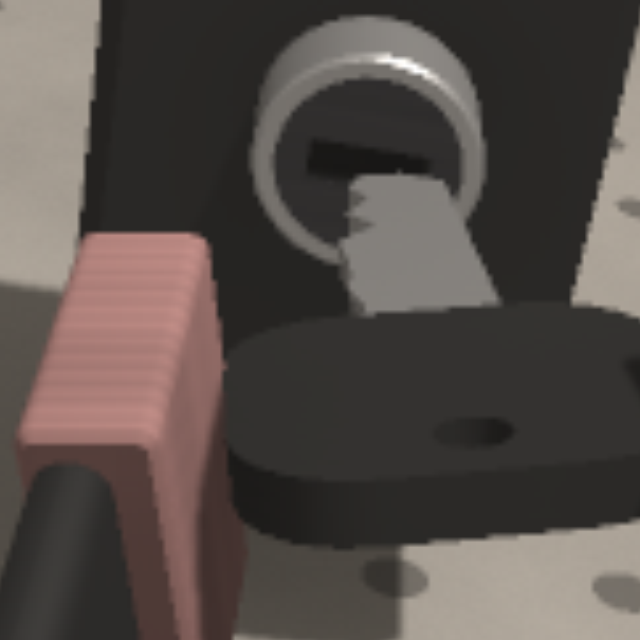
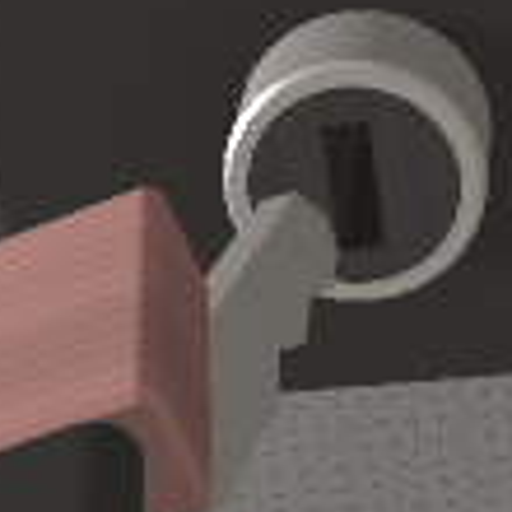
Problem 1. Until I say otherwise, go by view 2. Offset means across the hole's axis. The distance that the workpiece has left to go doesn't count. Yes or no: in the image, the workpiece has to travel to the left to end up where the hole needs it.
No
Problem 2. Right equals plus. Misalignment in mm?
-2 mm
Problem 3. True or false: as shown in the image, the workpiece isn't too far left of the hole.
False
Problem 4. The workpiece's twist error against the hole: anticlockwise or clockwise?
The twist error is anticlockwise.
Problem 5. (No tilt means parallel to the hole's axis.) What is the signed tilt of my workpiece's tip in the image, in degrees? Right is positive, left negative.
11°
